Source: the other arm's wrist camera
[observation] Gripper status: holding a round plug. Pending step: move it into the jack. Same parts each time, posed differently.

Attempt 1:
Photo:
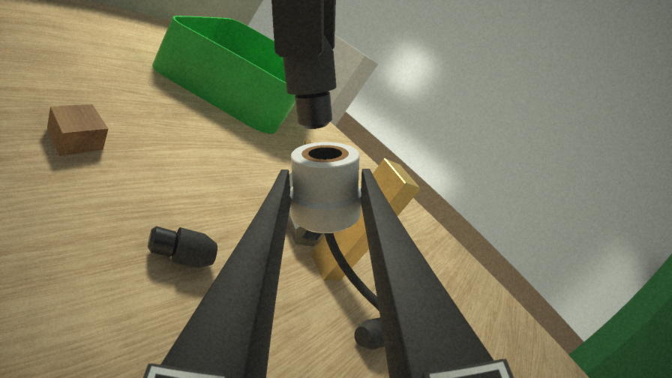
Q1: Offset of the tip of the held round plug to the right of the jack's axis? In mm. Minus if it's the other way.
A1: -4
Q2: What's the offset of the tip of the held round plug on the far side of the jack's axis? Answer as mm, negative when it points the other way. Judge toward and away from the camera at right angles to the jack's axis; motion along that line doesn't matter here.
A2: -1
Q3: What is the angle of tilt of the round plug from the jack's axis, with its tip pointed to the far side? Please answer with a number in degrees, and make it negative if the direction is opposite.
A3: +0.3
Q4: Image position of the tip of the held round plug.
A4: [315, 125]
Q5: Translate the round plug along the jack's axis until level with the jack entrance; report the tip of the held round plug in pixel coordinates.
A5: [316, 154]

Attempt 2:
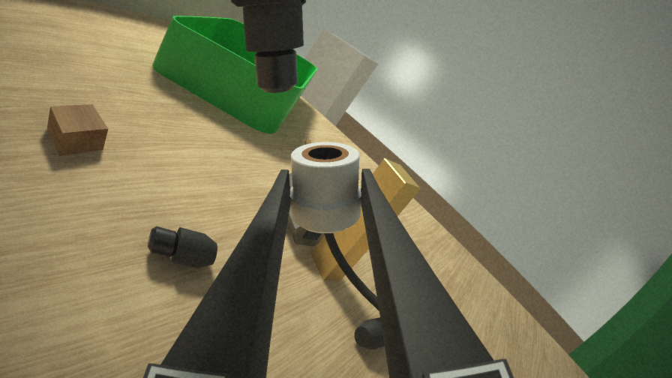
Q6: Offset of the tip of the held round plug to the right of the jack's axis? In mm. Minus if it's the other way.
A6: -16
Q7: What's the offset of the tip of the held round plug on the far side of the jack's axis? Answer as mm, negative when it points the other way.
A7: -14
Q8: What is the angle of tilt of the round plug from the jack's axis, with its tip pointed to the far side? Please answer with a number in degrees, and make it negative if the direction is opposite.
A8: +5.0
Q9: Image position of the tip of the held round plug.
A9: [277, 88]
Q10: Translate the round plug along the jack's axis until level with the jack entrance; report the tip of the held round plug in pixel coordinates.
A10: [282, 169]

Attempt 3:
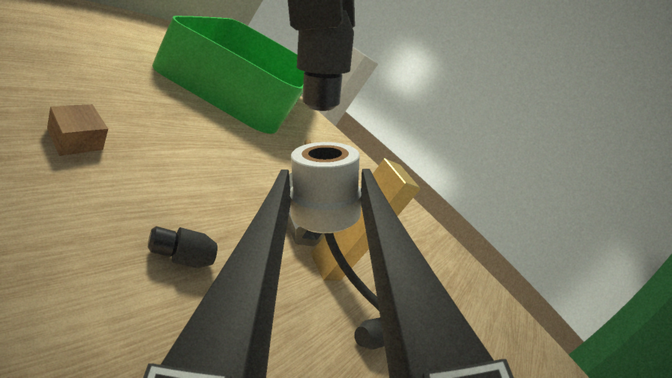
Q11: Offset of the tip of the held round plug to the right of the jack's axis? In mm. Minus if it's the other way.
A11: -1
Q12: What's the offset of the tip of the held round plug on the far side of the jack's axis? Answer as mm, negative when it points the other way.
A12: -7
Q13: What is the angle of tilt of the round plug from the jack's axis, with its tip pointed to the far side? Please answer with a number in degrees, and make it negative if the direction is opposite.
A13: +5.2
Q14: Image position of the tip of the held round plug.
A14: [320, 106]
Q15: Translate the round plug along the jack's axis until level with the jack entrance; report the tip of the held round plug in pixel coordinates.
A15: [321, 160]

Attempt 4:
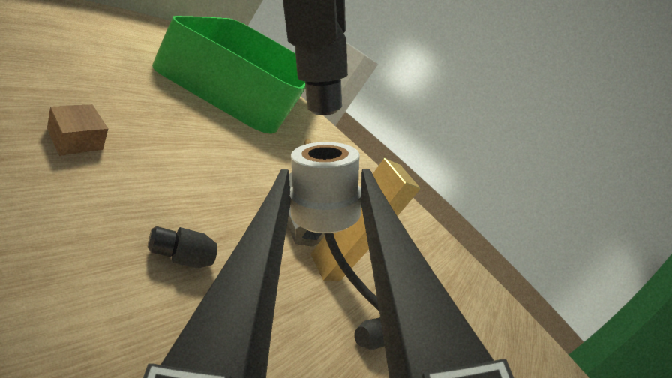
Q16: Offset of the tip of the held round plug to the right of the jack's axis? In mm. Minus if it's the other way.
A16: 0
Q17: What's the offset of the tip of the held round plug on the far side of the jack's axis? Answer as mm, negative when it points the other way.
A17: 0
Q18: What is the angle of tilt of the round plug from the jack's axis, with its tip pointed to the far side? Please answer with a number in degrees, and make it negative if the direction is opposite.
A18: +5.7
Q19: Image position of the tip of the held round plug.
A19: [325, 111]
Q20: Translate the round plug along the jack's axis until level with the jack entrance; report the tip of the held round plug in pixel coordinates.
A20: [325, 153]

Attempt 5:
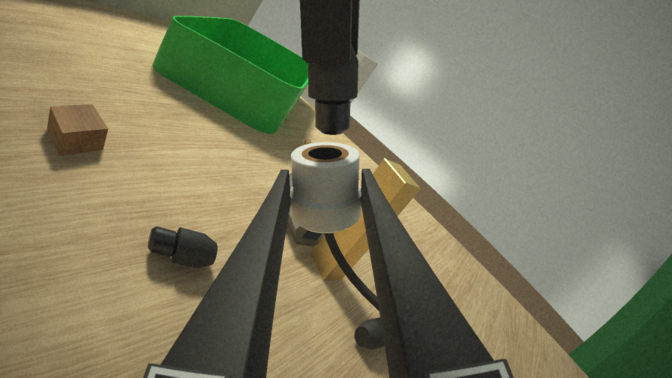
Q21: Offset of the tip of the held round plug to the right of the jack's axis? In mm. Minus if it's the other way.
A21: +3
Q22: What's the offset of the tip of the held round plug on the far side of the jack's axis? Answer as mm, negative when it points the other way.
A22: -1
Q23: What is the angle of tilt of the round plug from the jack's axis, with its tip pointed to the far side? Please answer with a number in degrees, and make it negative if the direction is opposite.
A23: +0.8
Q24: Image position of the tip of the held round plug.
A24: [332, 131]
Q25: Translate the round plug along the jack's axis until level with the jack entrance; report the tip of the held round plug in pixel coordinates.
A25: [332, 153]

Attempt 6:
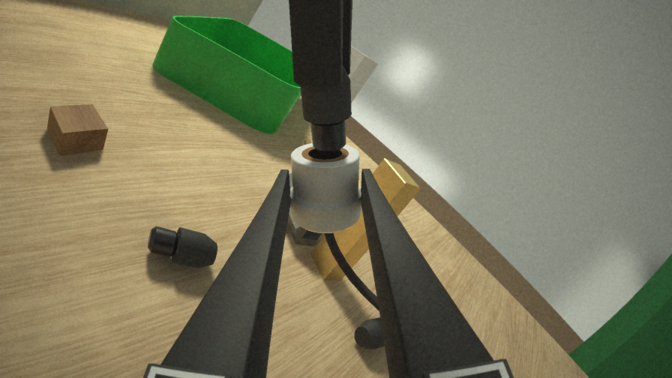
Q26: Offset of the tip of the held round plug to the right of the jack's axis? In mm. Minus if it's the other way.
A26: +2
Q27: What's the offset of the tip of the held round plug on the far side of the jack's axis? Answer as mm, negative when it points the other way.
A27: 0
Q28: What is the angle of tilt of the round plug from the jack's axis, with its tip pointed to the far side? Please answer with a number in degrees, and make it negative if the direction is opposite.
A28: +6.8
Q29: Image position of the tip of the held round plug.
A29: [329, 147]
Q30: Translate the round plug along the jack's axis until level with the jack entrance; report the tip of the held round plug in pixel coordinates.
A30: [329, 152]

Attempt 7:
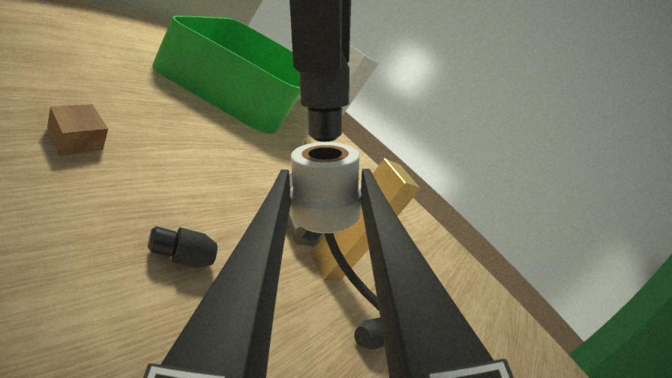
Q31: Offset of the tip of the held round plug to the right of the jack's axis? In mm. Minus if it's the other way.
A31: 0
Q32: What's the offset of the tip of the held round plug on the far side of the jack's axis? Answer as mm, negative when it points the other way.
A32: 0
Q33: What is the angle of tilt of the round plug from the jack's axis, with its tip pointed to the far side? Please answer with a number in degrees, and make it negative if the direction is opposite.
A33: 0.0
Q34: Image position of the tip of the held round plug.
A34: [325, 138]
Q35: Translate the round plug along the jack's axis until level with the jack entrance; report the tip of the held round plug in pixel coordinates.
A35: [325, 153]

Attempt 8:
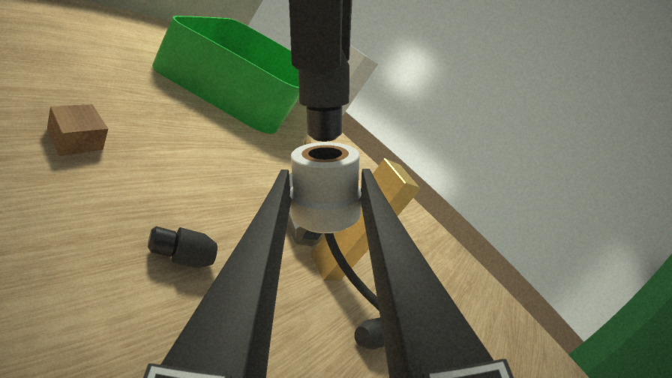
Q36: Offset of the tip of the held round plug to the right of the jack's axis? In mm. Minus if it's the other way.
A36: 0
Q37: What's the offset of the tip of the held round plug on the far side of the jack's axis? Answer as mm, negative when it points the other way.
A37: -3
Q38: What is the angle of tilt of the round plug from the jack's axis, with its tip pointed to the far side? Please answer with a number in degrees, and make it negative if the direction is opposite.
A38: +0.8
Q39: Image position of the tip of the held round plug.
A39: [324, 137]
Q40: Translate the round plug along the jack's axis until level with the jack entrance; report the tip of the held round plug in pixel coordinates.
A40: [324, 155]
